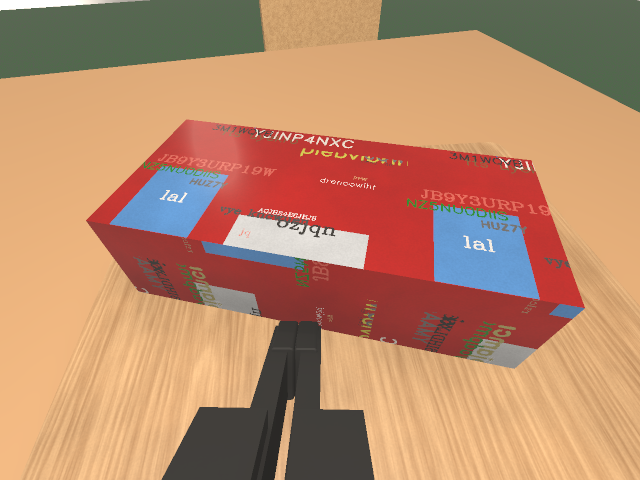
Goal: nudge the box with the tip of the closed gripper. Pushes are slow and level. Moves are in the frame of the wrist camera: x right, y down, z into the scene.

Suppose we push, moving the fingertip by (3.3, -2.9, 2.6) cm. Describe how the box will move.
It slides, and turns counterclockwise by about 15° (seen from above).

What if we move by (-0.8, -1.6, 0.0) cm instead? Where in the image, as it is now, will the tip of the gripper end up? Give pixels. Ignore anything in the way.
(280, 305)

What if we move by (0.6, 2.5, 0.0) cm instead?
(313, 400)

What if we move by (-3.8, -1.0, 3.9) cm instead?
(234, 303)
